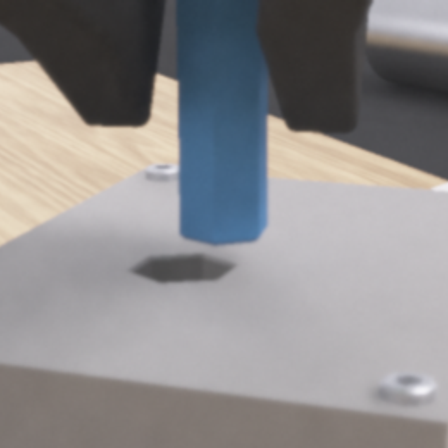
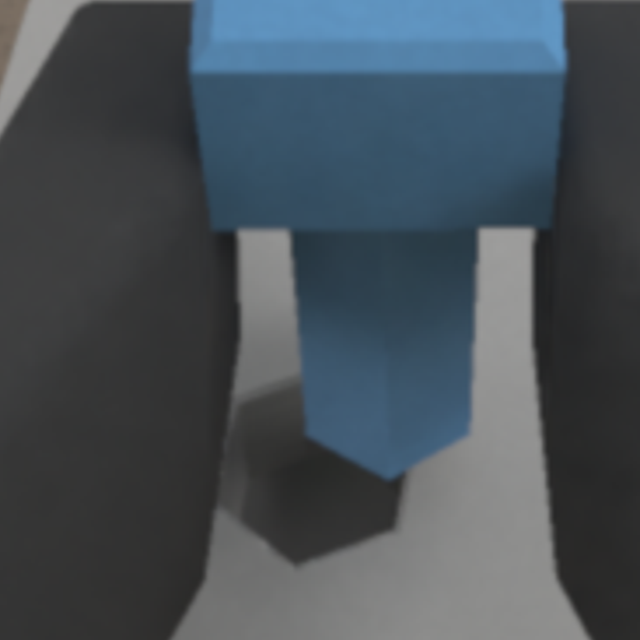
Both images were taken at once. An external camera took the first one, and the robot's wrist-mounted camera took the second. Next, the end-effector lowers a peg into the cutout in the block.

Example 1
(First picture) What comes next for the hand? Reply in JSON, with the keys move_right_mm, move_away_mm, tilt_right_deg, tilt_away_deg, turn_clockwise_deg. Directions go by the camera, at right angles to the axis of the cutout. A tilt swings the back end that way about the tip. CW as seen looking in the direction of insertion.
{"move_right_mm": -5.4, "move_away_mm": -1.8, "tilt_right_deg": 0, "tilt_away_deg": 0, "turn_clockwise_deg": 10}

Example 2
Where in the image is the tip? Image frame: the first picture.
(223, 235)

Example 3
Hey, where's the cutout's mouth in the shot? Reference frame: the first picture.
(182, 267)

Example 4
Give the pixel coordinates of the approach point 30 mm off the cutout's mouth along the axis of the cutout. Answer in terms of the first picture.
(179, 31)

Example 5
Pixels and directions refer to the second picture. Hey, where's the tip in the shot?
(389, 395)

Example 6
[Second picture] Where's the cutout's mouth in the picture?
(314, 463)

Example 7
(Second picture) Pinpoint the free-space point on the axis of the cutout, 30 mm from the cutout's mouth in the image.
(295, 236)

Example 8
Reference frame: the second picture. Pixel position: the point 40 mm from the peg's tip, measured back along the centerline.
(381, 52)

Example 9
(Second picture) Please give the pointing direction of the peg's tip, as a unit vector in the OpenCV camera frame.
[-0.01, 0.60, 0.80]

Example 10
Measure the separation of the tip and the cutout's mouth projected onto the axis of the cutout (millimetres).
3.8 mm

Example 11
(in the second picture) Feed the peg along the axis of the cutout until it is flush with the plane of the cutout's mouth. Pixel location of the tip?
(389, 420)

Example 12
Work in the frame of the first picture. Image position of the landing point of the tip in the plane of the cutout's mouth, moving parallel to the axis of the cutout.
(223, 263)
